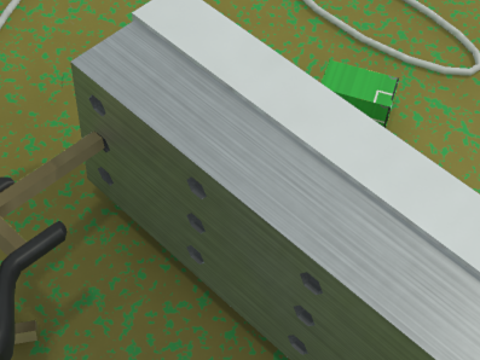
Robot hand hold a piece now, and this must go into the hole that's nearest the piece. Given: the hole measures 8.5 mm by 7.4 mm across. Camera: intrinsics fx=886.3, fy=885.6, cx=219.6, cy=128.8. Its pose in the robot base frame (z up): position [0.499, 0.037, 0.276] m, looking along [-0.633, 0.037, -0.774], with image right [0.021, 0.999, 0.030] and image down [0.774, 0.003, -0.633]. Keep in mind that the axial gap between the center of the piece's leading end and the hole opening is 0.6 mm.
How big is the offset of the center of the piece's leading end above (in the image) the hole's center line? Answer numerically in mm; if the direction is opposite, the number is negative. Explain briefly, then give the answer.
Tip at [97, 140], hole at [101, 142]
Gap along the axis ≈ 0.6 mm
Pushed straight in, it lands at [99, 139]
Its miss has a component of 4.3 px toward the top of the picture
Scale that way ≈ 3.0 px/mm
Offset = 4.3 / 3.0 = 1.4 mm
Answer: 1.4

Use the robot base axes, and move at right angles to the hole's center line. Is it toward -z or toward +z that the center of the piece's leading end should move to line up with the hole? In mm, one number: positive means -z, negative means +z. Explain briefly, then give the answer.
Move toward the bottom of the picture ≈ 1.4 mm, along [0.60, 0.58, -0.55]
Move away from the viewer ≈ 0.1 mm, along [-0.39, -0.38, -0.84]
z: 1.4 × -0.55 + 0.1 × -0.84 = -0.9 mm
Answer: 0.9

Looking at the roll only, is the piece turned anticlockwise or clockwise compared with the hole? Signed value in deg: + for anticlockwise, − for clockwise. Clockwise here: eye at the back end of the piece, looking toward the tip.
-8

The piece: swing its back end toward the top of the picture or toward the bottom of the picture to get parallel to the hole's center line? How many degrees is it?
1° down

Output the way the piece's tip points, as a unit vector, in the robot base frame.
[-0.74, 0.65, -0.15]

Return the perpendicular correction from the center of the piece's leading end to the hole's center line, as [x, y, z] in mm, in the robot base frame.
[0.8, 0.8, -0.9]

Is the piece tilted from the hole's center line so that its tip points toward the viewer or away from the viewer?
away

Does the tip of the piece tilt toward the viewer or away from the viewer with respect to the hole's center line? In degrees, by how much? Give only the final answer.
10° away

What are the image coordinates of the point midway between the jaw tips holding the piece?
[37, 204]

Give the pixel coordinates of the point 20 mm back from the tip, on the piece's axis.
[52, 170]

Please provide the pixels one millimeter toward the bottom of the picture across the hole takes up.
3.0

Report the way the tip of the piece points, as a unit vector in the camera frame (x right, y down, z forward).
[0.63, -0.48, 0.61]
